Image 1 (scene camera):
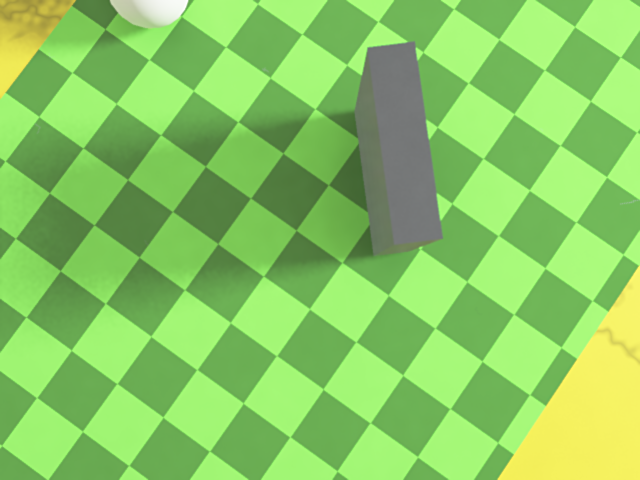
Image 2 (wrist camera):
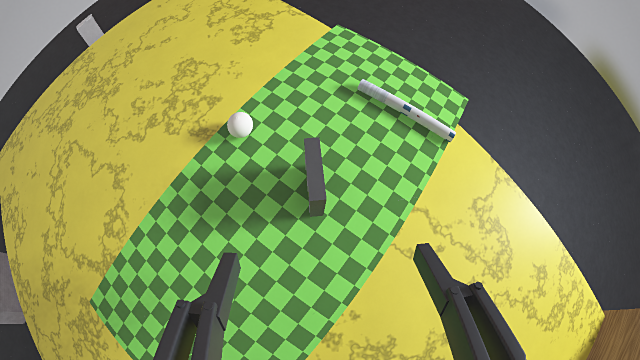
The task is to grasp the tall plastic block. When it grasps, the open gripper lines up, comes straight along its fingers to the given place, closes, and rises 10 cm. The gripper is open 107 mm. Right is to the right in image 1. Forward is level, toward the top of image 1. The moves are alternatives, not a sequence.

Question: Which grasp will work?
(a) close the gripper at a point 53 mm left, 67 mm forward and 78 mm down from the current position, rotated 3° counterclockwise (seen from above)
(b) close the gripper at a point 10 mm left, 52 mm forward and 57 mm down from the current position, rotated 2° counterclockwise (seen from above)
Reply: (b)

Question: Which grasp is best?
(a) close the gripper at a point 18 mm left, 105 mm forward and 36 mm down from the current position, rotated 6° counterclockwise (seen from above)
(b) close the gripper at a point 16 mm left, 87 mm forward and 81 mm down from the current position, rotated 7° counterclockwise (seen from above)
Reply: (b)

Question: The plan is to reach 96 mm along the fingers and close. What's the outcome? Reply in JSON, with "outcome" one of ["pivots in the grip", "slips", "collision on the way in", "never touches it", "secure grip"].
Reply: {"outcome": "secure grip"}

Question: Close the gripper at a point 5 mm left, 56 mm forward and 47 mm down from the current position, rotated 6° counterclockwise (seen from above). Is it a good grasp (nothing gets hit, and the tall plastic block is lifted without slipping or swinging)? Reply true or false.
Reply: false

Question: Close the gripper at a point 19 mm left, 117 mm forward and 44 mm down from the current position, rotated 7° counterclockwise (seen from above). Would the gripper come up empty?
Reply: Yes

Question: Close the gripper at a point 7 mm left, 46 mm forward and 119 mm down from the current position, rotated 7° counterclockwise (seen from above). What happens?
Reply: A finger hits the table on the way in.

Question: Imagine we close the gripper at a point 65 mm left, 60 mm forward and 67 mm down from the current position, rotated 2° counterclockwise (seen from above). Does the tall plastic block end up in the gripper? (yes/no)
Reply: no

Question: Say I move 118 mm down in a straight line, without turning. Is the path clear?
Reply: No

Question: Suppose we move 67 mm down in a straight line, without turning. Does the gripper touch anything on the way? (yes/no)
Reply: no
